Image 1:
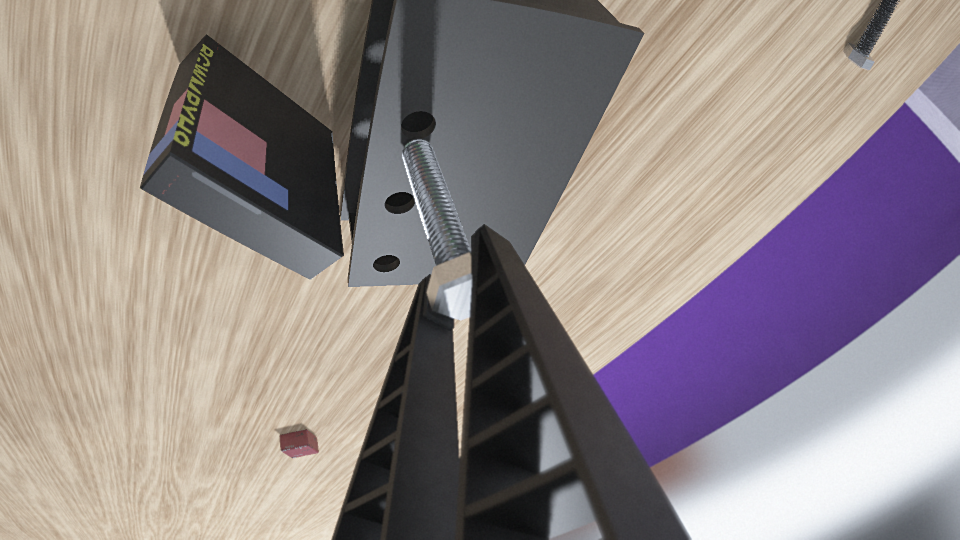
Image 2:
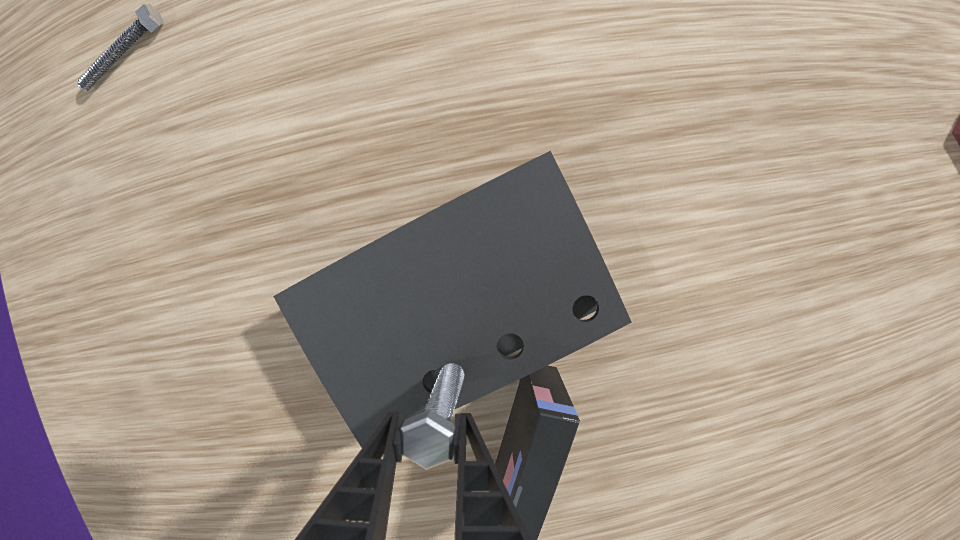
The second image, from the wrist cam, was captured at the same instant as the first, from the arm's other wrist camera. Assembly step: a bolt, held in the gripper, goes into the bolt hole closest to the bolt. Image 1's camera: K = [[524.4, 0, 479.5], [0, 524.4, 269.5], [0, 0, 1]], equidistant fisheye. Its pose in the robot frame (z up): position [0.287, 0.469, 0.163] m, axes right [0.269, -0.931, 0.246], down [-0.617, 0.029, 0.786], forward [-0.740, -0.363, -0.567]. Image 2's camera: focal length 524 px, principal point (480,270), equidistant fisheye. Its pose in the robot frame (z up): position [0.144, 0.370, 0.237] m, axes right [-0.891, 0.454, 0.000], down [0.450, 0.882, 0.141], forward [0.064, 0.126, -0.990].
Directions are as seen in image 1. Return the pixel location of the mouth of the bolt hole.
(418,125)
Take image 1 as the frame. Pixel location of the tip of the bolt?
(417,151)
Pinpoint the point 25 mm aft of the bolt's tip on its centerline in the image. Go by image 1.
(434,202)
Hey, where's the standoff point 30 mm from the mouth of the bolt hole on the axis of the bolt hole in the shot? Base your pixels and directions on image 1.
(437,192)
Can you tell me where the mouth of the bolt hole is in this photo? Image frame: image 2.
(435,382)
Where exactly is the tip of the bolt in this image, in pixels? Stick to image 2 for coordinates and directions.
(452,374)
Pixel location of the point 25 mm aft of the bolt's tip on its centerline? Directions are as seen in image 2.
(443,398)
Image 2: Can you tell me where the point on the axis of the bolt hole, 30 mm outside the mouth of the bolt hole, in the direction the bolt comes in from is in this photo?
(429,411)
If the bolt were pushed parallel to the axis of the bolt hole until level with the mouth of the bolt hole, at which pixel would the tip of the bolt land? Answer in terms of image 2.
(452,372)
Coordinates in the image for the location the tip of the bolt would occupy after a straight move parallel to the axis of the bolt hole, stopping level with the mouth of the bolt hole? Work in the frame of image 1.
(415,146)
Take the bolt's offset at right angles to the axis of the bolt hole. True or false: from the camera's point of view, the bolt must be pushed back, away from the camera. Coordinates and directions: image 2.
True
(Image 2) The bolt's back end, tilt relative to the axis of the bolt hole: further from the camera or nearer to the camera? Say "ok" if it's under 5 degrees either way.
ok
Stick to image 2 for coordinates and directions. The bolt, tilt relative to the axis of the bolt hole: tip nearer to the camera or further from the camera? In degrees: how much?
2 degrees nearer
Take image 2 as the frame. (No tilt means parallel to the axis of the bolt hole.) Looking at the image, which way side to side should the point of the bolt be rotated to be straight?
Left
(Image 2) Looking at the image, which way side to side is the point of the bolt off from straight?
Right
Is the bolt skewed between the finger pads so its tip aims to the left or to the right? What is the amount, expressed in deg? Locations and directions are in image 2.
5 degrees right
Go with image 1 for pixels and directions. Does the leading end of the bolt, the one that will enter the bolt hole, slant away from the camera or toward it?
away
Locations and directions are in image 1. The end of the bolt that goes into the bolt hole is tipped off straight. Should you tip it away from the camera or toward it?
toward
